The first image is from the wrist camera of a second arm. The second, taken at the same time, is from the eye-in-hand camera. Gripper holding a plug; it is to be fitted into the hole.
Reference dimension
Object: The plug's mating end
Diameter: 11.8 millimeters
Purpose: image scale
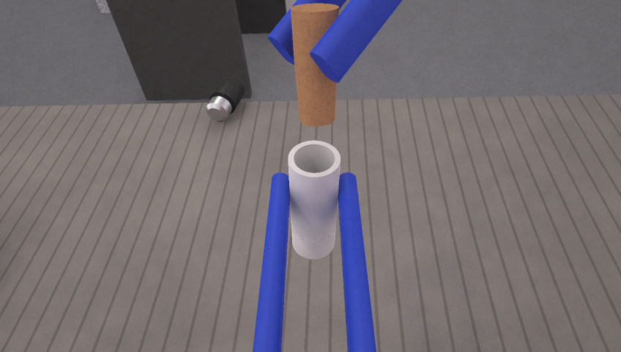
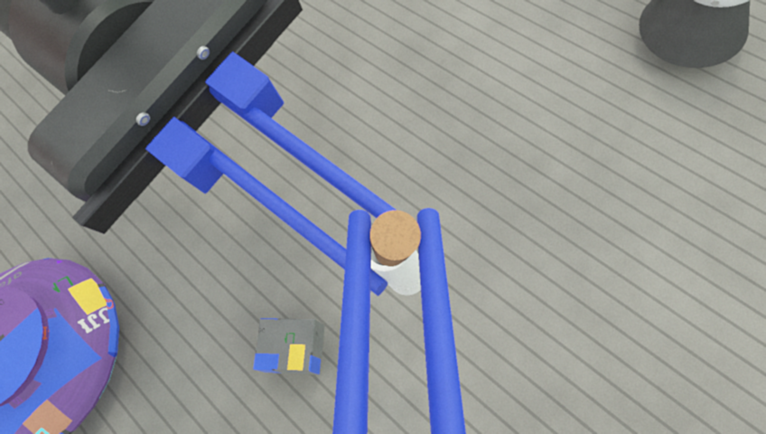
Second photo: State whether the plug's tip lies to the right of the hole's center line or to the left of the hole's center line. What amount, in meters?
0.0038 m right
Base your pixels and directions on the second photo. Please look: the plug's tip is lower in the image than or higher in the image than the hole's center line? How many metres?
0.0040 m lower
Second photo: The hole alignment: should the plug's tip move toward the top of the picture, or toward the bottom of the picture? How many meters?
0.0040 m up
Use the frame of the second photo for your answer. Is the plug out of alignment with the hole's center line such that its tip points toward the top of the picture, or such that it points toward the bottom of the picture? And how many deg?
9 degrees up
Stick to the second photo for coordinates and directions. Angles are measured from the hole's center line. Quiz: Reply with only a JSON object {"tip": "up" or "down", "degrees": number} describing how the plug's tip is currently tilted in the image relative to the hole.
{"tip": "up", "degrees": 9}
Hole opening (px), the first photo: [314, 158]
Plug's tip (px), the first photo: [316, 119]
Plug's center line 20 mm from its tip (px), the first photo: [315, 50]
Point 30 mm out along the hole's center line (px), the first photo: [315, 73]
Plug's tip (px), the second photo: [390, 249]
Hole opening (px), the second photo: [385, 247]
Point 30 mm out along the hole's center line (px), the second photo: [363, 218]
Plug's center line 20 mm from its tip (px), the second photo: [393, 241]
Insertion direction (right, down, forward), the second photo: [0.21, 0.31, 0.93]
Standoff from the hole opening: 0.0107 m
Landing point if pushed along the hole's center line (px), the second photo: [397, 258]
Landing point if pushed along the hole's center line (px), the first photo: [316, 146]
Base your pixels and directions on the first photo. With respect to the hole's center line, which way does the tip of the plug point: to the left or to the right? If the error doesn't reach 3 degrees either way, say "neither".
neither
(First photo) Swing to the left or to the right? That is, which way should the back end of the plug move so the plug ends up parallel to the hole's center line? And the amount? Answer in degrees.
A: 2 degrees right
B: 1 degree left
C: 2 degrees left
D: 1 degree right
A
